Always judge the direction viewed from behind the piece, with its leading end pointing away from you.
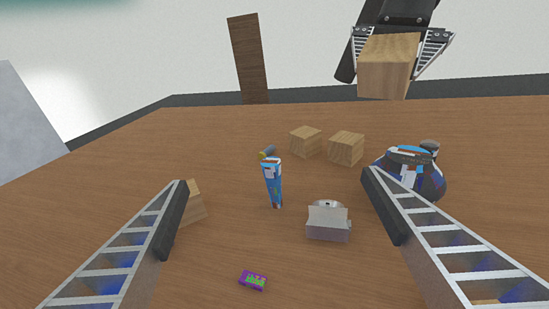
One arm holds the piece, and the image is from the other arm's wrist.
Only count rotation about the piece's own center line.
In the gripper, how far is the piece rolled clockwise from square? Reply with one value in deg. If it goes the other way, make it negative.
10
